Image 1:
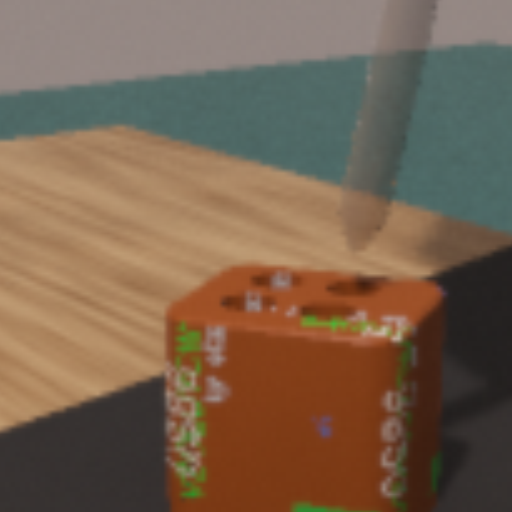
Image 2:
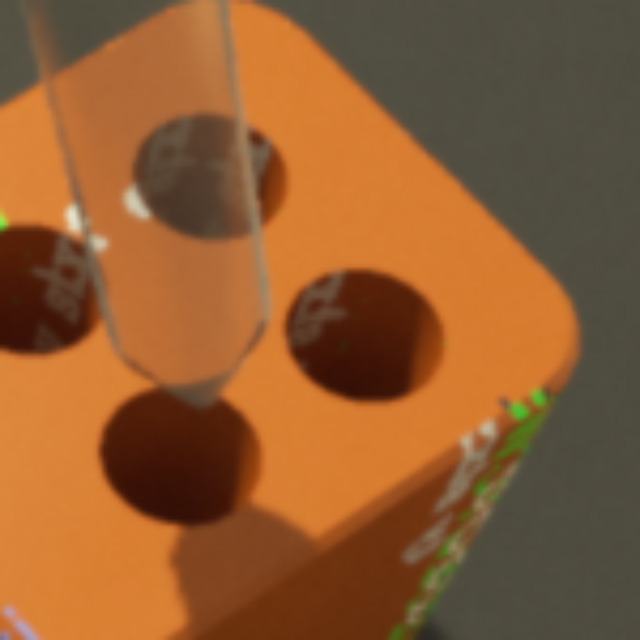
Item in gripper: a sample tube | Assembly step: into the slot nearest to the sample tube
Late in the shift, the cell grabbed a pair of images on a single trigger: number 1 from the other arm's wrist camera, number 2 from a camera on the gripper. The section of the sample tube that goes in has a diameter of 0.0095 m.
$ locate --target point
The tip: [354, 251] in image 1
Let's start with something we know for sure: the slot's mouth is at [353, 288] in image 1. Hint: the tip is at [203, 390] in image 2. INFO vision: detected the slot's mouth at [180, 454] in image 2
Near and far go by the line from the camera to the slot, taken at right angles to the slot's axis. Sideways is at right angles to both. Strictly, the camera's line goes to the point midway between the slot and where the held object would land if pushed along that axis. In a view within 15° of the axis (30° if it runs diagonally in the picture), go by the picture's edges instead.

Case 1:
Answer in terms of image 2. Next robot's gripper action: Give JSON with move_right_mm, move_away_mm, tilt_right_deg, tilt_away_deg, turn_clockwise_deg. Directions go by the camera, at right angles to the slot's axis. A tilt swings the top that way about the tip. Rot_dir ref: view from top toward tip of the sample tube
{"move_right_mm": 0.0, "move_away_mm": 0.1, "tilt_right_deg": 16, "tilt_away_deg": 7, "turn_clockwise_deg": 0}
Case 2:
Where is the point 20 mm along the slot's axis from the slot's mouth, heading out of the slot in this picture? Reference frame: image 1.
[354, 188]
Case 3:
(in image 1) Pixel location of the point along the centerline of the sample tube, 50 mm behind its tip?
[408, 10]
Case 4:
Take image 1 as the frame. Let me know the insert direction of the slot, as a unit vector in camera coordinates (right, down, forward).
[0.01, 0.98, 0.20]
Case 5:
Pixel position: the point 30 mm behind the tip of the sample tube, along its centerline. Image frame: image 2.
[140, 75]
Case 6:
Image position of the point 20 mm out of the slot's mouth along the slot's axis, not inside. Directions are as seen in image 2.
[247, 263]
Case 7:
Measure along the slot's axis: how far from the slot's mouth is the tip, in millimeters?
7.4 mm
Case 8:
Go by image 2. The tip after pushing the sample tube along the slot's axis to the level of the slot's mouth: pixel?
[180, 455]
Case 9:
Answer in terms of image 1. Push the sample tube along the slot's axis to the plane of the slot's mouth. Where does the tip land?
[353, 288]
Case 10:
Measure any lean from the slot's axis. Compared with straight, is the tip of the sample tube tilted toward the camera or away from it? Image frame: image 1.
The tip is tilted 13.4° away from the camera.
